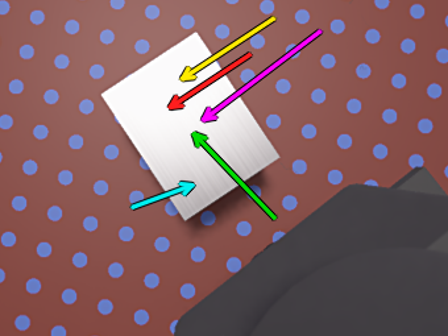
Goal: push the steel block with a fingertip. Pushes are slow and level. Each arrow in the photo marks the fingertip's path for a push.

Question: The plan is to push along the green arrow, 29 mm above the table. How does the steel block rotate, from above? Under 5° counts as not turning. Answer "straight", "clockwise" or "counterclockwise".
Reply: straight
